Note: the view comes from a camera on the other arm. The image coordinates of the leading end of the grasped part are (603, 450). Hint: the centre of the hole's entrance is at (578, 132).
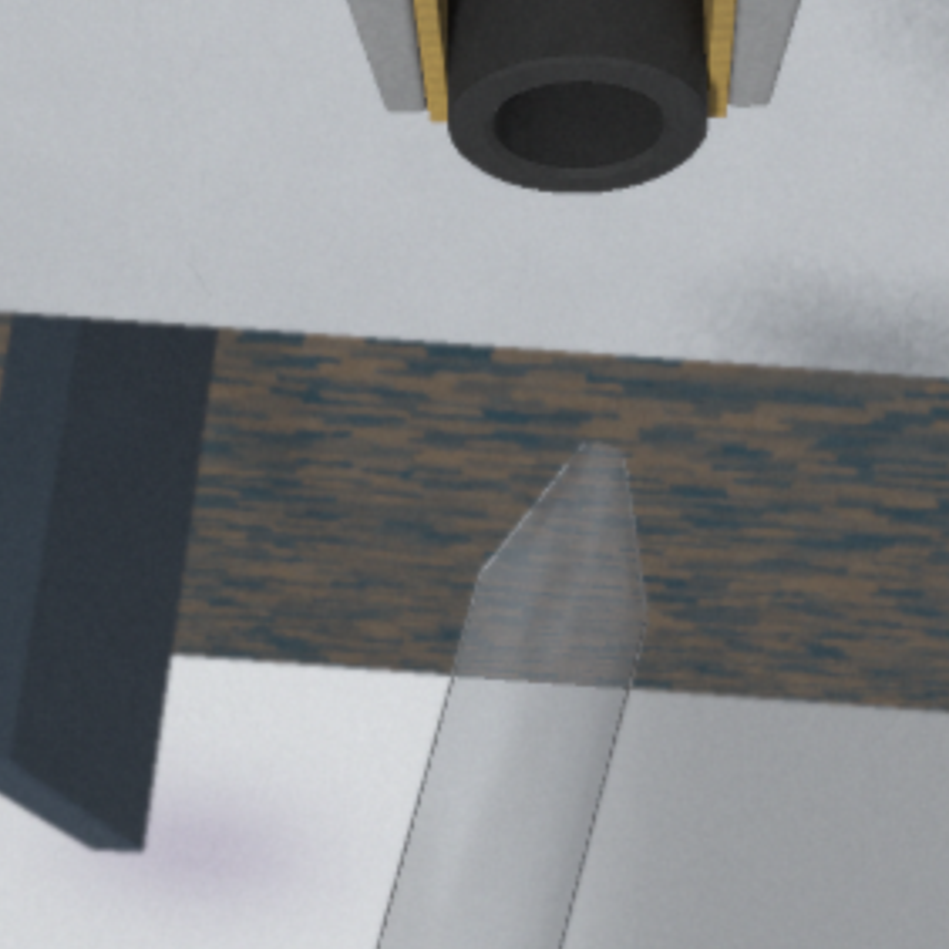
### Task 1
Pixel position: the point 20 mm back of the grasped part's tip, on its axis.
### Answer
(540, 684)

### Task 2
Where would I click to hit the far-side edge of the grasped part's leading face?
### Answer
(604, 456)

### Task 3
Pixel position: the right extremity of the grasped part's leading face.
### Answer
(624, 455)

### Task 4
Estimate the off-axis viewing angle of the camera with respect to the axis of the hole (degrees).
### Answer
60°

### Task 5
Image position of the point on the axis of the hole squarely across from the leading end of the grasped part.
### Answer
(586, 459)

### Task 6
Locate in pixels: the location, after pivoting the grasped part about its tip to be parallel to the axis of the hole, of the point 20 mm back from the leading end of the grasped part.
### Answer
(610, 688)

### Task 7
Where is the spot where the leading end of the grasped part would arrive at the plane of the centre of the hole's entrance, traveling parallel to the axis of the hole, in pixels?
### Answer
(594, 118)

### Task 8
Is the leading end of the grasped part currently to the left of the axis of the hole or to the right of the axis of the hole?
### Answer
right

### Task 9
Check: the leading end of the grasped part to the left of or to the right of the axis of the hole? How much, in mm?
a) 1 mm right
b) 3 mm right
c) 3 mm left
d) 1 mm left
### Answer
a

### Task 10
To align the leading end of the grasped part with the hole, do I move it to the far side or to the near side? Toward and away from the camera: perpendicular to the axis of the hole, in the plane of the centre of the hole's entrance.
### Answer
far side

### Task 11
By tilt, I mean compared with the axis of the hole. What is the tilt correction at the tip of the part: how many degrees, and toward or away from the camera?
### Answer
4° away from the camera

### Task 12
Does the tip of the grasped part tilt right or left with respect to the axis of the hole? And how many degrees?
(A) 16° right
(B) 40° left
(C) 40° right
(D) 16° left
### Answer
A

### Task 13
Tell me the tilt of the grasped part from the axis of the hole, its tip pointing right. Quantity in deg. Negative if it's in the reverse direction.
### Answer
16

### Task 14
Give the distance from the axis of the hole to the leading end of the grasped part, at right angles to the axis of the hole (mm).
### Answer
3 mm
